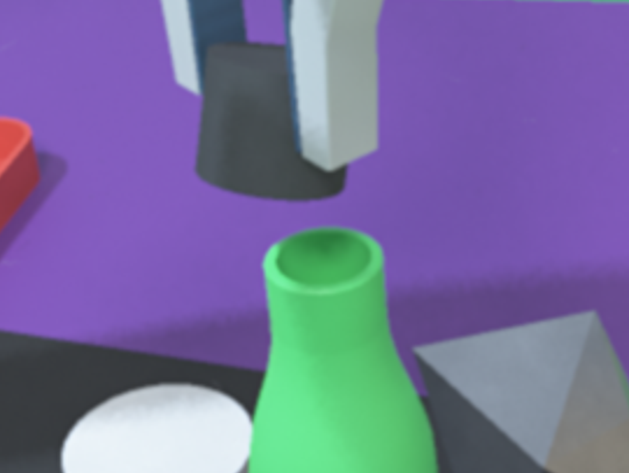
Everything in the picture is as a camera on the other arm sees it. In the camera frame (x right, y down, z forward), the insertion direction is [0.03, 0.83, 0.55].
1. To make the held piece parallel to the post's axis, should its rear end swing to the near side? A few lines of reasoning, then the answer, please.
If it were straight, the held piece would be seen about 59° from end-on
It's seen about 75° from end-on
Its rear end leans 75 - 59 = 16° to the far side, so its lower end points to the near side
Final answer: yes
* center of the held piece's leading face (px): (270, 179)
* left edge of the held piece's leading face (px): (194, 170)
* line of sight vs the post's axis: 56°
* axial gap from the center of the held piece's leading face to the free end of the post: 17.5 mm
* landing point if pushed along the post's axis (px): (279, 259)
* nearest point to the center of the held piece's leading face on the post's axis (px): (316, 177)
